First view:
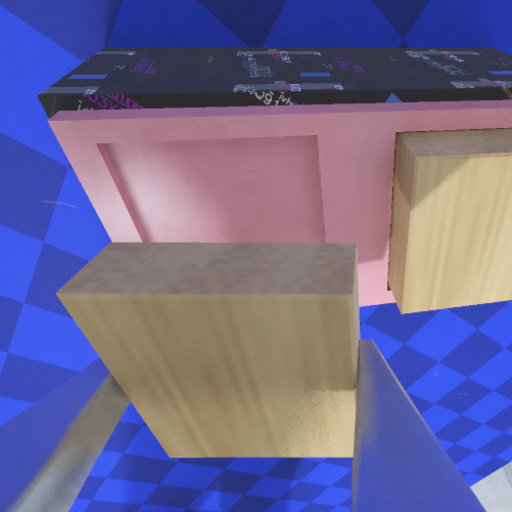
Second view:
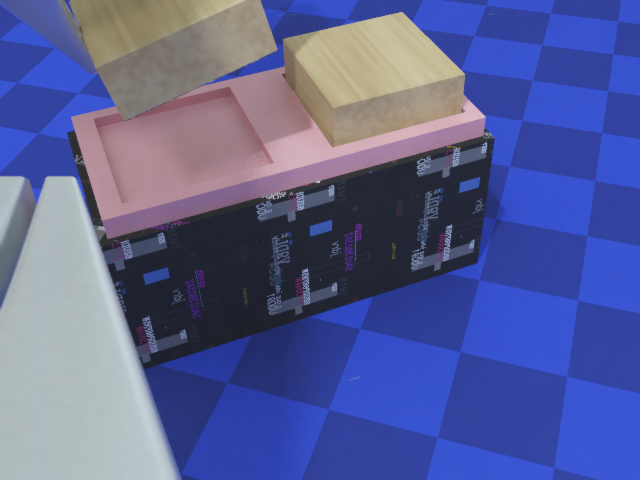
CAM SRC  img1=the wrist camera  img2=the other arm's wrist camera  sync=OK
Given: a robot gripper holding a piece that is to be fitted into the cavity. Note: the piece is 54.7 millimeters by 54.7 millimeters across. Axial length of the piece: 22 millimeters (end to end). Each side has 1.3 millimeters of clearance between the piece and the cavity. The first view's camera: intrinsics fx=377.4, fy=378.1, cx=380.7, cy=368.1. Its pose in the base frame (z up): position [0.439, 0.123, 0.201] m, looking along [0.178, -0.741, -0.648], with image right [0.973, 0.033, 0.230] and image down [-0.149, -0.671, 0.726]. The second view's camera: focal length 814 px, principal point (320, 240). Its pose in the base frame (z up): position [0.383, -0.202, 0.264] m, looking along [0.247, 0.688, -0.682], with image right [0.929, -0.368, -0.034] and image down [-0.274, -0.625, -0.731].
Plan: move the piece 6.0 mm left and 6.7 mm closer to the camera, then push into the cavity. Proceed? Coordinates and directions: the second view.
Not yet. That move goes the wrong way. Tilt the piece's tail end 13° right, pivoting on its leading end. Shift the piece 6.0 mm left and 6.7 mm farther from the camera. Then guide it straight in.

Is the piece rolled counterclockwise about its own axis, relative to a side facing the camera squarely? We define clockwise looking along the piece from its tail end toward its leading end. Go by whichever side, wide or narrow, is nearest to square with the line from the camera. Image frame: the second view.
yes
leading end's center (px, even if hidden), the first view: (261, 335)
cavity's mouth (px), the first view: (238, 236)
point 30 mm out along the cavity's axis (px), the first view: (236, 291)
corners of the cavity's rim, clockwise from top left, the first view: (95, 143), (317, 135), (330, 297), (177, 315)
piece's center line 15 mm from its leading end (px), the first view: (247, 374)
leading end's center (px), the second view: (181, 52)
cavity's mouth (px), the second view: (180, 140)
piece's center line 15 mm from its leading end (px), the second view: (164, 14)
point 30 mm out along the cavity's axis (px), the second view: (167, 72)
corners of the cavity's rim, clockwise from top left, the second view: (93, 118), (229, 86), (274, 162), (121, 203)
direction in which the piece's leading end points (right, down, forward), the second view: [0.26, 0.69, 0.68]
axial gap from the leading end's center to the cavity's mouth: 40.9 mm
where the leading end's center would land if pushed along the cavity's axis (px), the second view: (197, 147)
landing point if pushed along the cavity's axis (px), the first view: (258, 255)

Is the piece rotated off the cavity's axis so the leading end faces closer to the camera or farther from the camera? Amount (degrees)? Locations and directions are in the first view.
1° farther
